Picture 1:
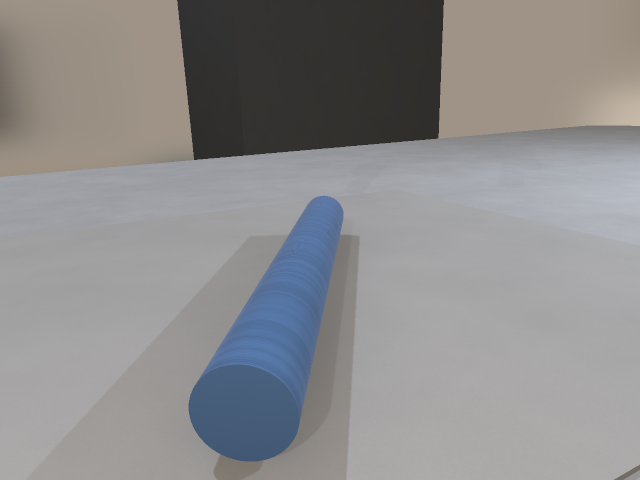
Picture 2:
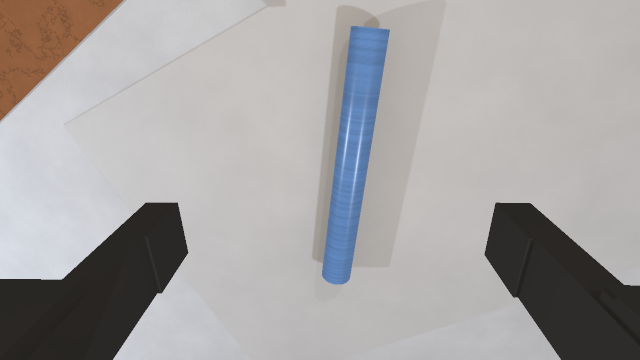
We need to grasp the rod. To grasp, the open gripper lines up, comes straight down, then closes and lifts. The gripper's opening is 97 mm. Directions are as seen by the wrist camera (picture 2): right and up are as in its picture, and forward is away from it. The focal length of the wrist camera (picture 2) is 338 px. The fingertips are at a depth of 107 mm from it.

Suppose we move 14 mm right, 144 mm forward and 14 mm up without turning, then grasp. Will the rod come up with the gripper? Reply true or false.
true

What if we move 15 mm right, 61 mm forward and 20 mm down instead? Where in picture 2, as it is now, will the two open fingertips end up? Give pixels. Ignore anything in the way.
[261, 249] and [457, 251]

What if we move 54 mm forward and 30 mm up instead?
[228, 150] and [432, 149]

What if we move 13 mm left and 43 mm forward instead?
[192, 214] and [409, 214]

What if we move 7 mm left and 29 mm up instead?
[162, 139] and [467, 137]

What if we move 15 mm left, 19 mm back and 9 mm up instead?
[100, 203] and [467, 204]

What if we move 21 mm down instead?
[183, 293] and [489, 297]

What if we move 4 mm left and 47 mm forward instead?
[216, 213] and [428, 214]
